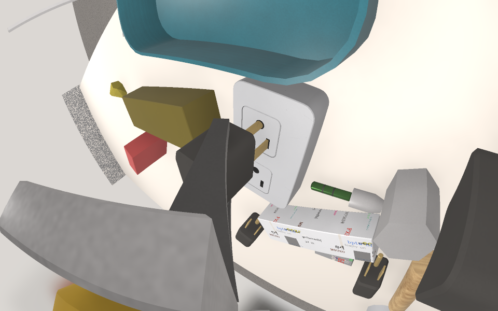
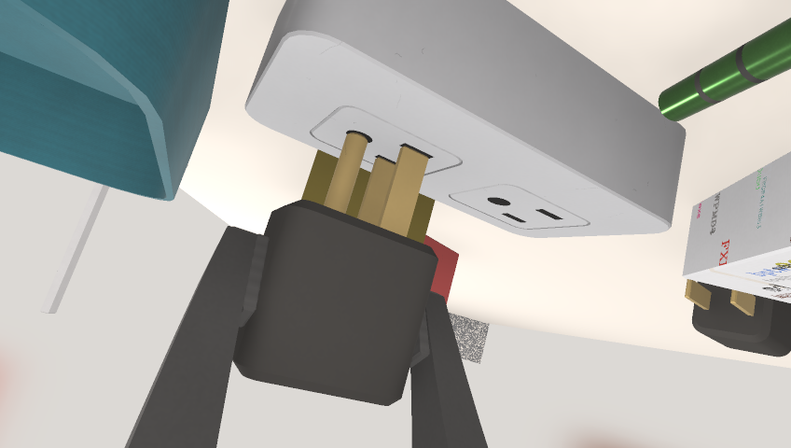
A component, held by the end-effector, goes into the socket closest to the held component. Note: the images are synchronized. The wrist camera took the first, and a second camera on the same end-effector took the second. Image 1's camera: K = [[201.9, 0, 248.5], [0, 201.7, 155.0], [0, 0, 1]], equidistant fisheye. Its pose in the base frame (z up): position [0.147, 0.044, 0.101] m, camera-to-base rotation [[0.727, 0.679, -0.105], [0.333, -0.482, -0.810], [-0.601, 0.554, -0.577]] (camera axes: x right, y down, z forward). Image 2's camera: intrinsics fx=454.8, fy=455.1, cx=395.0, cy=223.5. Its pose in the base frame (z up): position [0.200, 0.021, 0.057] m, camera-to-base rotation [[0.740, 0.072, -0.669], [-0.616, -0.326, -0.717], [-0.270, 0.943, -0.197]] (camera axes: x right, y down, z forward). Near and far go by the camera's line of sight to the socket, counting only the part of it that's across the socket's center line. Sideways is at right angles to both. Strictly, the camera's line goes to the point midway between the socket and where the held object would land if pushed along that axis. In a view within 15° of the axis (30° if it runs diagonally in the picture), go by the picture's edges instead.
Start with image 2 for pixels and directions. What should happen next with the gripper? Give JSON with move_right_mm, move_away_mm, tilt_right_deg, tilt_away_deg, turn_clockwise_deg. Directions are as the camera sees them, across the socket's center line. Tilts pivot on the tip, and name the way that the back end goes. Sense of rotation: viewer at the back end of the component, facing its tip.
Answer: {"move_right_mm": 0.3, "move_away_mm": 0.1, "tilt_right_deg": 0, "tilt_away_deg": 0, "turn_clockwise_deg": 0}
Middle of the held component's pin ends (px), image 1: (259, 132)
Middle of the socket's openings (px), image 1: (259, 132)
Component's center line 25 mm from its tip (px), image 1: (230, 155)
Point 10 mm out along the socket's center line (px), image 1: (248, 141)
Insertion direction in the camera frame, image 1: [0.60, -0.55, 0.58]
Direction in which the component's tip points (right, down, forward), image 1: [0.60, -0.55, 0.58]
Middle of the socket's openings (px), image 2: (382, 147)
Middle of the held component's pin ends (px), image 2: (381, 147)
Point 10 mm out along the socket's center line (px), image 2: (370, 190)
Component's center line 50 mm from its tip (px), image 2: (310, 378)
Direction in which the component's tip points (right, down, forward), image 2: [0.27, -0.94, 0.20]
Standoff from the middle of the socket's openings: 0 mm
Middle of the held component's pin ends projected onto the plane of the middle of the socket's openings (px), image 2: (381, 147)
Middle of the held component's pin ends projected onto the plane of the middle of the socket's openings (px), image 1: (259, 132)
